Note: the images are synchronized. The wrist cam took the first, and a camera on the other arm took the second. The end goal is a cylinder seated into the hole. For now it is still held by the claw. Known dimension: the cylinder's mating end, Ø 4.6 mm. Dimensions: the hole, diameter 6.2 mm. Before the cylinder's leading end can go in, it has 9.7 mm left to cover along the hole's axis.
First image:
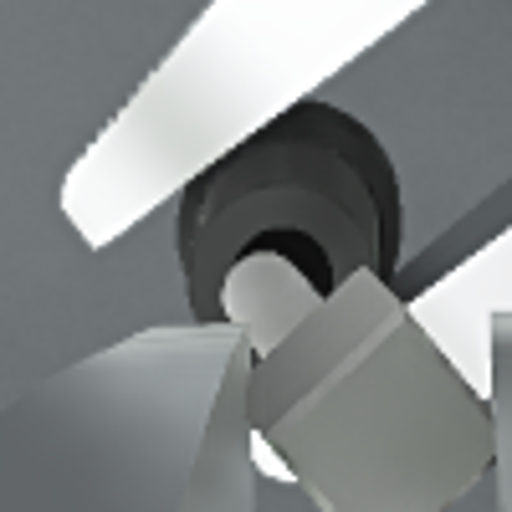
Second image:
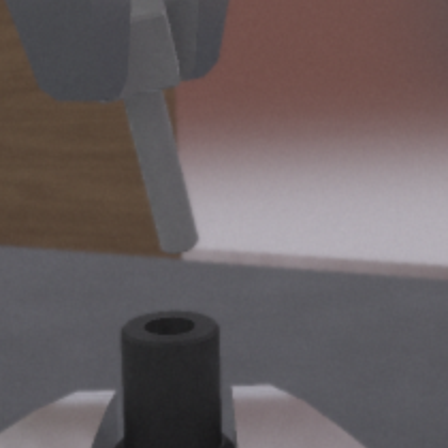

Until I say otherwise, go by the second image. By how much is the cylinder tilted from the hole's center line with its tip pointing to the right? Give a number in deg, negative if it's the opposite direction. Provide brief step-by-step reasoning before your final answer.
Tip at (180, 245)
20 mm back along its center line: (141, 91)
If it were straight, that would be at (176, 79)
The difference has a component of 34.3 px to the left
At about 8.59 px/mm, that's 34.3 / 8.59 = 4.0 mm
Its rear end leans asin(4.0 / 20) = 12° that way, so its tip points to the right
Final answer: +12
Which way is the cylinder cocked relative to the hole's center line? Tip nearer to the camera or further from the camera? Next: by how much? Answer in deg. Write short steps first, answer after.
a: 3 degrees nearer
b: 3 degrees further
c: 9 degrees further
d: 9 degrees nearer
If it were straight, the cylinder would be seen about 74° from end-on
It's seen about 65° from end-on
Its rear end leans 74 - 65 = 9° nearer to the camera, so its tip points further from the camera
Final answer: c
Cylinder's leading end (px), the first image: (260, 291)
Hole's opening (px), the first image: (282, 278)
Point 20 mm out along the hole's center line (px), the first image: (272, 352)
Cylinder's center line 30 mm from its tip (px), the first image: (392, 441)
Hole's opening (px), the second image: (169, 326)
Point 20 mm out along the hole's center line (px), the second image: (165, 161)
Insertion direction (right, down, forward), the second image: [0.02, 1.00, 0.09]
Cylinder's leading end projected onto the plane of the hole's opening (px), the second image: (183, 325)
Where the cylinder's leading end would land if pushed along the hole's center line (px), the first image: (266, 258)
